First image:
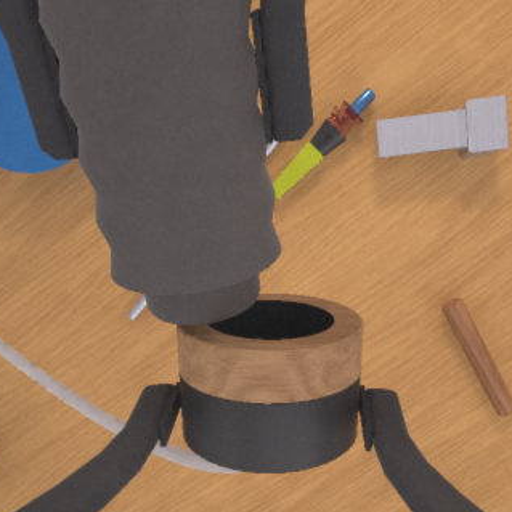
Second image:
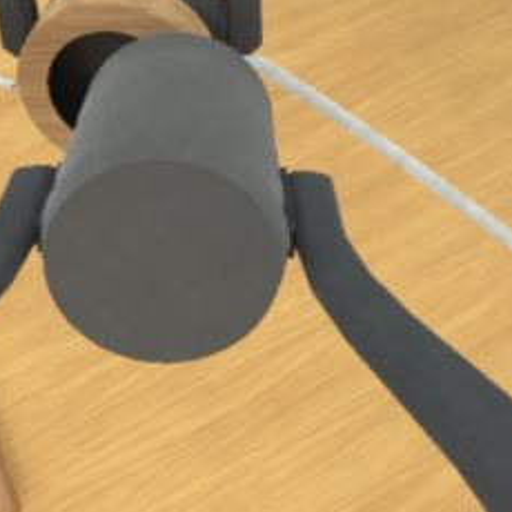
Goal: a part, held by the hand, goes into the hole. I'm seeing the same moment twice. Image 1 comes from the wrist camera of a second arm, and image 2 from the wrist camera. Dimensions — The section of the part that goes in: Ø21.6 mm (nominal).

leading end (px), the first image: [205, 299]
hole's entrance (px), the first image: [270, 318]
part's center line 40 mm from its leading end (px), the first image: [159, 68]
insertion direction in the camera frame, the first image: [-0.02, 0.91, 0.40]
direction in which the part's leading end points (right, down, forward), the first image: [0.10, 0.83, 0.55]
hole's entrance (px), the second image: [114, 92]
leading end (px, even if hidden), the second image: [180, 103]
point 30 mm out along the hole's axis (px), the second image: [75, 195]
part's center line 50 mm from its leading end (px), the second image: [163, 253]
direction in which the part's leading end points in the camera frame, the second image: [0.01, -0.43, 0.91]
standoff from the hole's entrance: 3 mm
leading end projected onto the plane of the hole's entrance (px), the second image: [183, 93]
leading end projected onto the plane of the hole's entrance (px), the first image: [205, 316]
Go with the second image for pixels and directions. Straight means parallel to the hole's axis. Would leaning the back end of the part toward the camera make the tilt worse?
Yes
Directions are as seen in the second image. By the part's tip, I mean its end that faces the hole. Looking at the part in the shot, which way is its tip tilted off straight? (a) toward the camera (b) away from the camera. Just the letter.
b
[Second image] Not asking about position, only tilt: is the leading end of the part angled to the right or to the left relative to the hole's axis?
left
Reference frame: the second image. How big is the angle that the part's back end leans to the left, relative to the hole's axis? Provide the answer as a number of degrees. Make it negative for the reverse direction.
-2
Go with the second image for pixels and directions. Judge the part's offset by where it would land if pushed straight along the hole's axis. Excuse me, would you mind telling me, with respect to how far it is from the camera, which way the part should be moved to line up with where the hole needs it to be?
Farther from the camera
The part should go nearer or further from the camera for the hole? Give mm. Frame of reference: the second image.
Further, 4 mm.
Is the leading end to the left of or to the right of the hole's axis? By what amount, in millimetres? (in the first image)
left, 12 mm
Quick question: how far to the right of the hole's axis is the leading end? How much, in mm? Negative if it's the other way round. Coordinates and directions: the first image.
-12
